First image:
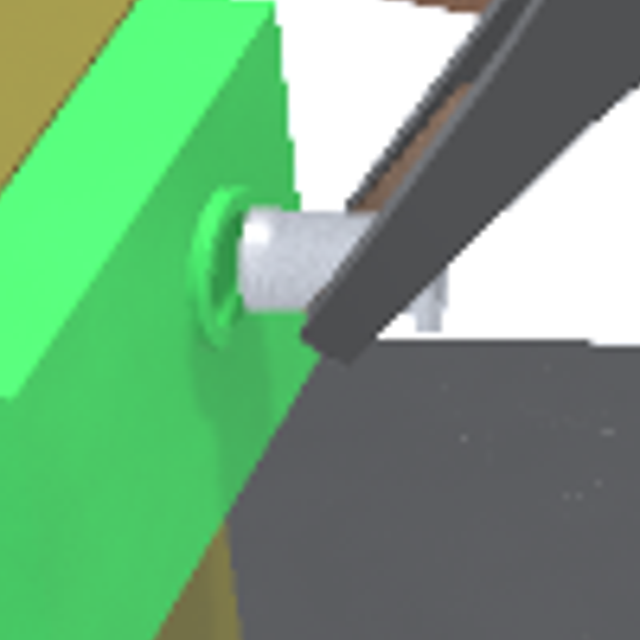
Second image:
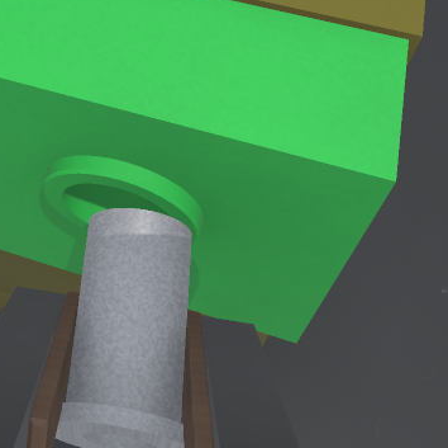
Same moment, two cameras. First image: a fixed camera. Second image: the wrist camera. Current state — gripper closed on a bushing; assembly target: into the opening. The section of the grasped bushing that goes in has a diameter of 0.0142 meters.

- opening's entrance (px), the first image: (234, 270)
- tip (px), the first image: (251, 258)
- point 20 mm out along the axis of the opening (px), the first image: (368, 288)
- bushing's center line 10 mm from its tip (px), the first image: (321, 262)
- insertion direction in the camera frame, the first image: [-0.95, -0.13, 0.27]
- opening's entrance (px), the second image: (118, 213)
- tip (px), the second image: (139, 229)
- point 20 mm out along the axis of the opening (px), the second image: (78, 357)
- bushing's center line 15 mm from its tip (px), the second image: (129, 341)
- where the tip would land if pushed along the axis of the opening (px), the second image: (142, 221)
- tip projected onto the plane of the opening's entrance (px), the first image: (243, 257)
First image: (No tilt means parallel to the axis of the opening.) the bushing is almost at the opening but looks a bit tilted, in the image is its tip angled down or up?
its tip is angled down.
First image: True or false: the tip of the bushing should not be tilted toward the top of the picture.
False
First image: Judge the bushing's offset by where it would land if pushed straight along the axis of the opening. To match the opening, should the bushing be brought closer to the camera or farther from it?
Closer
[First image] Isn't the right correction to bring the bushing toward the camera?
Yes
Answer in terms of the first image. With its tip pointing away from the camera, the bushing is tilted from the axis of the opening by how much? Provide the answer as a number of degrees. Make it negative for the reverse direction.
-7
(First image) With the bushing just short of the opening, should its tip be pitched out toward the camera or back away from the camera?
Back away from the camera
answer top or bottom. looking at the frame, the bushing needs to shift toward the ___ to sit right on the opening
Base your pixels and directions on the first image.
bottom
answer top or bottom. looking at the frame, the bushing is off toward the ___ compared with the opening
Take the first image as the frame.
top
